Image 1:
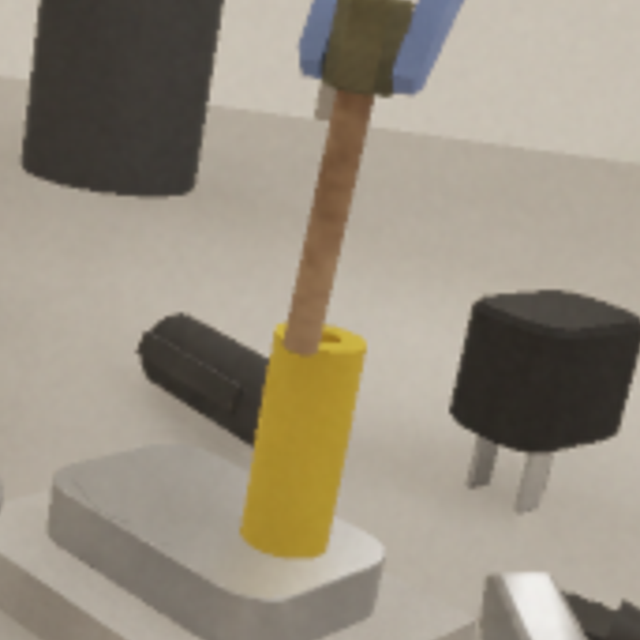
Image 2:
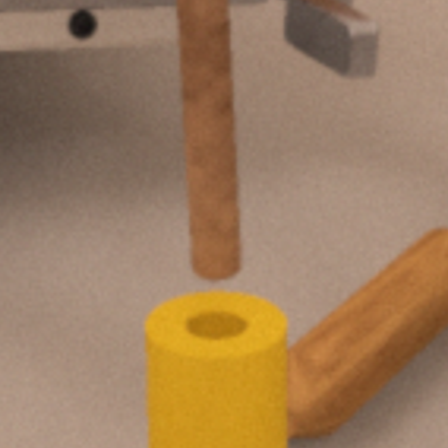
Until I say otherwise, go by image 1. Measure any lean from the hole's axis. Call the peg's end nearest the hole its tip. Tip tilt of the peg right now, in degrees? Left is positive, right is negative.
+2.1°
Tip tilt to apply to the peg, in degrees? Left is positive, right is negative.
-2.1°
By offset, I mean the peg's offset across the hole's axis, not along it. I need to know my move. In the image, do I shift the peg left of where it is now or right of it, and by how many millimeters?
Right of it, 3 mm
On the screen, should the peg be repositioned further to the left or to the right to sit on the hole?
It should be repositioned further to the right.
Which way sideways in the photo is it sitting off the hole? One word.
left
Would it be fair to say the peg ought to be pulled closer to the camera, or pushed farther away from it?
pushed
